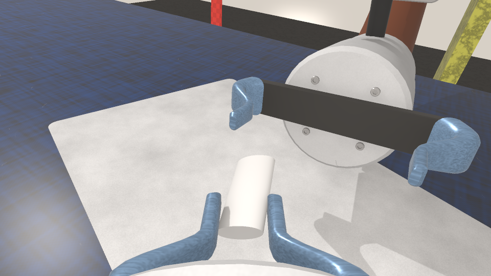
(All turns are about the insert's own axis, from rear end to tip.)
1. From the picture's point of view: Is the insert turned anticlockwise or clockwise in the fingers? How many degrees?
20° anticlockwise
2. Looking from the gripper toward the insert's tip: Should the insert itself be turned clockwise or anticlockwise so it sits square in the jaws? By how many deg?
20° clockwise
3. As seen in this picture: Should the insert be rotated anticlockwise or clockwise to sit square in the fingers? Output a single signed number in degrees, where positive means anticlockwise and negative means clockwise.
-20
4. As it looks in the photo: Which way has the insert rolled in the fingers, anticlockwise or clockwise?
Anticlockwise
